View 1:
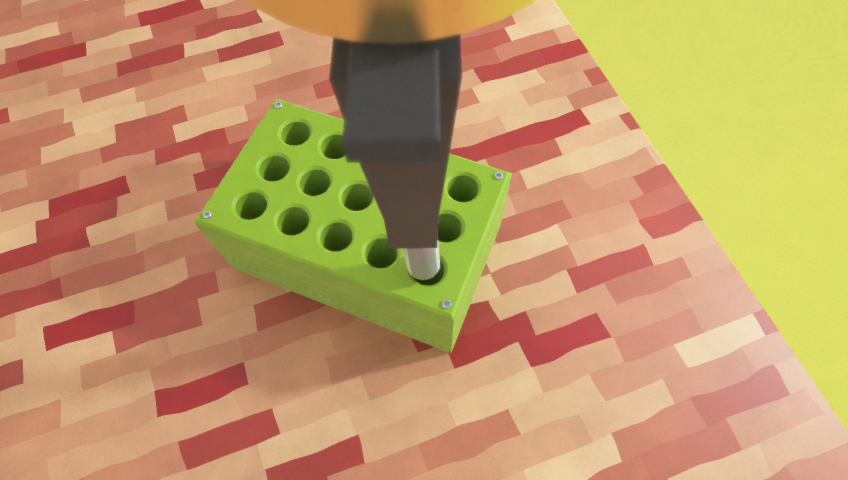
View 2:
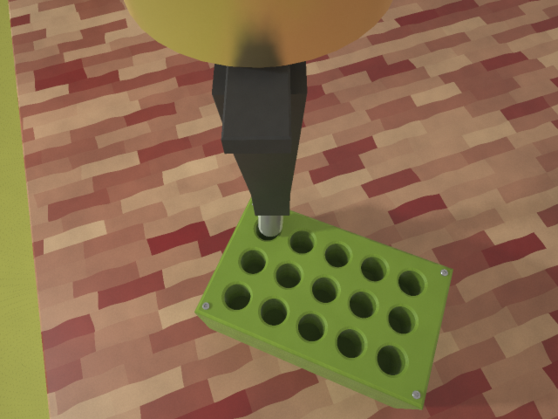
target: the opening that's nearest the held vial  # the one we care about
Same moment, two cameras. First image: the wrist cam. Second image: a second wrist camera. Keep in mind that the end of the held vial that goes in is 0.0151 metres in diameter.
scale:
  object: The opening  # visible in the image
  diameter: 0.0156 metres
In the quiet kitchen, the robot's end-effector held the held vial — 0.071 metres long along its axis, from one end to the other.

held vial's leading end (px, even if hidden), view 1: [423, 265]
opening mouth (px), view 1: [427, 268]
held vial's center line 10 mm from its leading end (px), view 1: [422, 256]
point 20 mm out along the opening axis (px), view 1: [426, 250]
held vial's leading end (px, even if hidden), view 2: [270, 226]
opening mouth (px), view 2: [267, 228]
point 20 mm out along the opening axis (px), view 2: [266, 215]
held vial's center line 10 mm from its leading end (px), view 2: [270, 219]
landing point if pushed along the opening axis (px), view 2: [270, 228]
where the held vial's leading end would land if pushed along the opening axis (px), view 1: [423, 268]
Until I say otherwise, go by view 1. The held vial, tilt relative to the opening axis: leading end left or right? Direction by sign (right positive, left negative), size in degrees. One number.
+2
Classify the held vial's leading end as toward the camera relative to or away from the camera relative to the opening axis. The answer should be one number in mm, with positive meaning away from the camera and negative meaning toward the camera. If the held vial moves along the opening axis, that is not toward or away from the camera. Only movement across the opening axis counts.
0
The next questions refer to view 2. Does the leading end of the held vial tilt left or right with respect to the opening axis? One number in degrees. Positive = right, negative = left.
-2
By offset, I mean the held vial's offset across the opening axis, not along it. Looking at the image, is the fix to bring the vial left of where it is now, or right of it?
The fix is to bring it left.
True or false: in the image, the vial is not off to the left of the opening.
True
